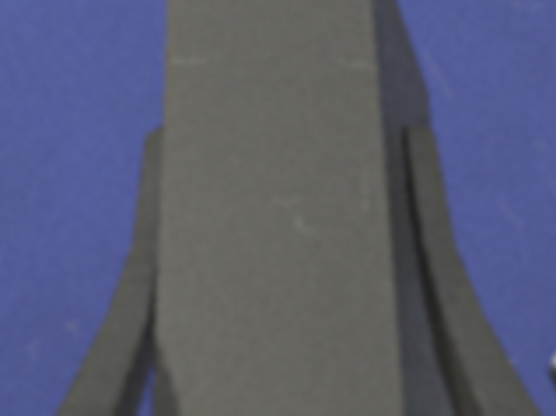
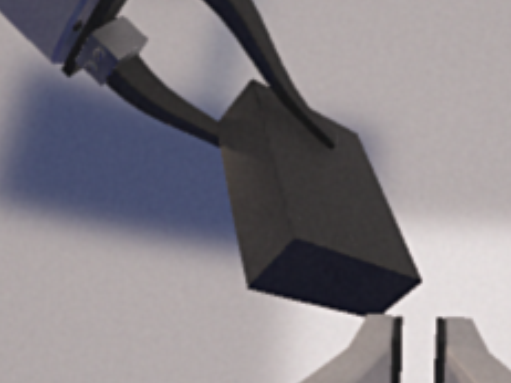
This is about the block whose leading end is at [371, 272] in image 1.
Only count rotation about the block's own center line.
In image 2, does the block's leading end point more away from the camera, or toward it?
Toward
